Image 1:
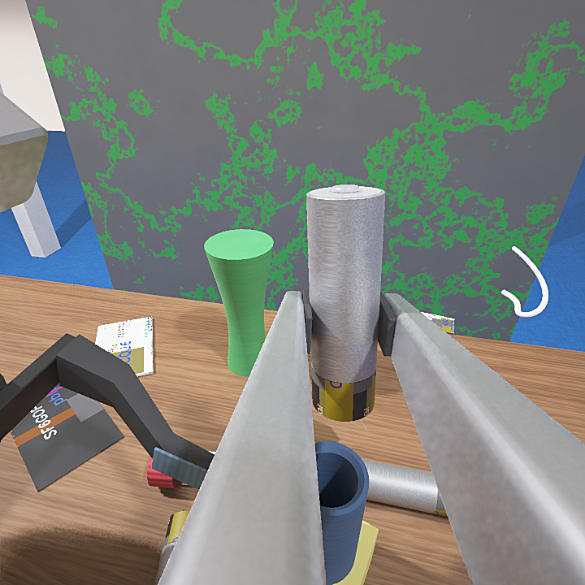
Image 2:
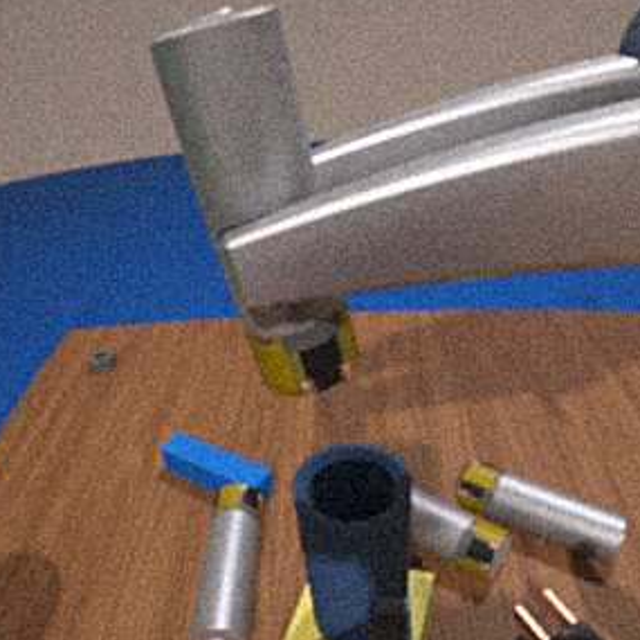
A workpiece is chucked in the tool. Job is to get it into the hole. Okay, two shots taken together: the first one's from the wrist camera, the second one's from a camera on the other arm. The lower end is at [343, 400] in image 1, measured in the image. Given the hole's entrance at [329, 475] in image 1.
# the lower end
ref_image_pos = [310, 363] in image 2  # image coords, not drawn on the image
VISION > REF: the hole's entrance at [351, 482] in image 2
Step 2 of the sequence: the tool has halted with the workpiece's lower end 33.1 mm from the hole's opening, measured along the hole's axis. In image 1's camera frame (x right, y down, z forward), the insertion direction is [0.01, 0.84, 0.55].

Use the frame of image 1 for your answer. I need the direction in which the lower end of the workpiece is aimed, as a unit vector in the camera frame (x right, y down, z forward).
[0.05, 0.92, 0.39]
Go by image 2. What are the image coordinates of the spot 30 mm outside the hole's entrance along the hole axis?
[345, 379]
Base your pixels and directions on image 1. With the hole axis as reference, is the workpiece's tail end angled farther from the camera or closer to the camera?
Farther
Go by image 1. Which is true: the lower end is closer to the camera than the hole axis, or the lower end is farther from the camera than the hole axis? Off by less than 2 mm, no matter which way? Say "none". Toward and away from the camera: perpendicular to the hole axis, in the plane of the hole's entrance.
Farther
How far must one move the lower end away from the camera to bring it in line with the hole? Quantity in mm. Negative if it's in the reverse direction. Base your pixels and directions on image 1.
-7.2
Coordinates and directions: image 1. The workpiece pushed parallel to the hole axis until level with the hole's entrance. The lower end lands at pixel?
[337, 458]
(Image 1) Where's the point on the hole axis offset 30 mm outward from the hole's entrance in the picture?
[334, 423]
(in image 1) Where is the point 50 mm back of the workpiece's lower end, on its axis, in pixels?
[344, 261]
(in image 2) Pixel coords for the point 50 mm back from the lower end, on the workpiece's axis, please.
[242, 133]
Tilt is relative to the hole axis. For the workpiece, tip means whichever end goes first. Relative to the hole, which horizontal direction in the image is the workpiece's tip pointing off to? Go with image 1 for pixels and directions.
Right
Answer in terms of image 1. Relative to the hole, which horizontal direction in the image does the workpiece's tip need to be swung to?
Left
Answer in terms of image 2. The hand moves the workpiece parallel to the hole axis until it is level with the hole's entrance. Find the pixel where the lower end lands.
[321, 478]
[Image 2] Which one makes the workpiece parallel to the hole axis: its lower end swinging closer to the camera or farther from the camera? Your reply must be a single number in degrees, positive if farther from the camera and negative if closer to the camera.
-3.8
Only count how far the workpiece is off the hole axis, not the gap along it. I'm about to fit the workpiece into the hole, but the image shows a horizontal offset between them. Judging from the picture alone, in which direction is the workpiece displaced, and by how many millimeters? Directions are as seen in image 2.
Left, 7.2 mm.
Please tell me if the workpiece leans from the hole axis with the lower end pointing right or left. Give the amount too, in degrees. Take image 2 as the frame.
Right, 9.6°
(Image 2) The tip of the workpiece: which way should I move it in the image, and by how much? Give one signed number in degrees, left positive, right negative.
9.6°
